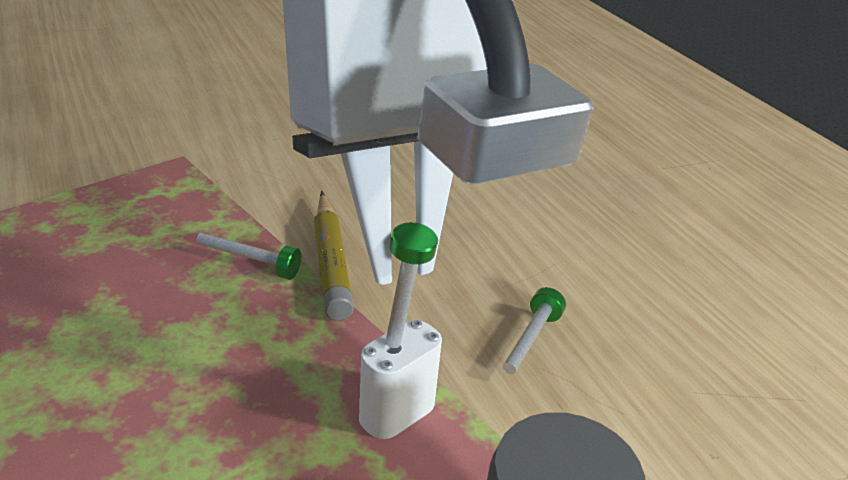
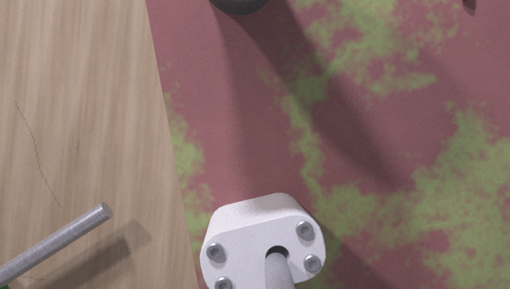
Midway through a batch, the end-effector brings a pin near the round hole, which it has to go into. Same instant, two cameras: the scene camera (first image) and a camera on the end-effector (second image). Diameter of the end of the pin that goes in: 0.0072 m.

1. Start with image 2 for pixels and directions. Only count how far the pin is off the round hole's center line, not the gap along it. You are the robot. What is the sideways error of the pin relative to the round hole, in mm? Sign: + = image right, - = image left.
-1.1 mm
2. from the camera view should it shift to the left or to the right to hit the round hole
to the right
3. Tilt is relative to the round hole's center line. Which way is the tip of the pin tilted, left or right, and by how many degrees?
Right, 2 degrees
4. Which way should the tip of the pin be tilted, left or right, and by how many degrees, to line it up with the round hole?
Left, 2 degrees
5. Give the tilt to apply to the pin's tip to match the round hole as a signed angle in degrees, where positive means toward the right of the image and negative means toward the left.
-2°
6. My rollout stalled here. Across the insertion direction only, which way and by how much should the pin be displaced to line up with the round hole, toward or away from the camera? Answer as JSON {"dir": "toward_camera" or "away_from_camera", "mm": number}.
{"dir": "toward_camera", "mm": 1.1}
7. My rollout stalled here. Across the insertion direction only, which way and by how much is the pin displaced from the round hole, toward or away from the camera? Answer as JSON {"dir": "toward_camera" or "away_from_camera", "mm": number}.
{"dir": "away_from_camera", "mm": 1.1}
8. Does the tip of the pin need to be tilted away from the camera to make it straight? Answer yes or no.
no
